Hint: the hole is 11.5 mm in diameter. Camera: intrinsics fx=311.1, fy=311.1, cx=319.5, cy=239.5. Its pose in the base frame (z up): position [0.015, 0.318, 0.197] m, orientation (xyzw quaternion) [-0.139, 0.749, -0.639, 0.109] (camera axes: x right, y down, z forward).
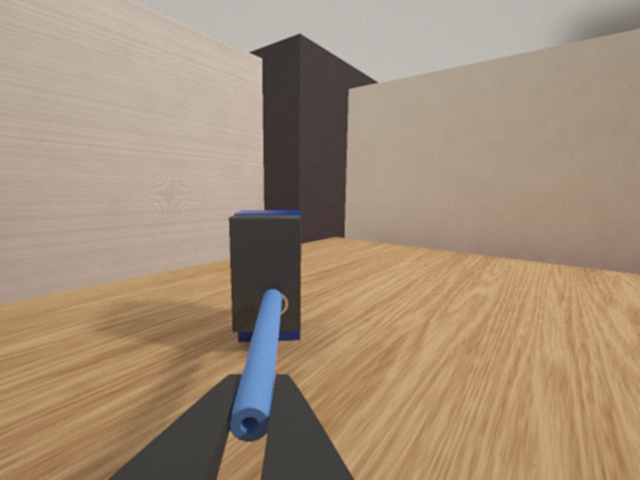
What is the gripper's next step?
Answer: Move the grasped tube 2.8 mm right and 5.6 mm away from the camera. Then slide it straight in.

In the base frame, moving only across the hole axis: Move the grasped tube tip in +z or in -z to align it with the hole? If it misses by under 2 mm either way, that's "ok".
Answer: -z

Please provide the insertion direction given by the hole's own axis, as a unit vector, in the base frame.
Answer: [0.43, -0.90, 0.00]

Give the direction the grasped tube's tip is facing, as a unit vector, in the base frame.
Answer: [0.43, -0.90, 0.00]

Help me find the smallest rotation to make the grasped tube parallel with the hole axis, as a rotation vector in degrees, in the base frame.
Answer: [0, 0, 0]
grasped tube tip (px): (272, 298)
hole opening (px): (276, 304)
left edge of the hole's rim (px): (267, 303)
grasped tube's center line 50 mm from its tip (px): (265, 337)
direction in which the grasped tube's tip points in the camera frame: [-0.09, -0.16, 0.98]
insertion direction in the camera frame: [-0.09, -0.16, 0.98]
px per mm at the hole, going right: 1.6
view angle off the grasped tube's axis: 20°
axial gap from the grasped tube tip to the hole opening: 5.5 mm
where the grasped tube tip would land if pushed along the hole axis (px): (273, 295)
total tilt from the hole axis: 0°
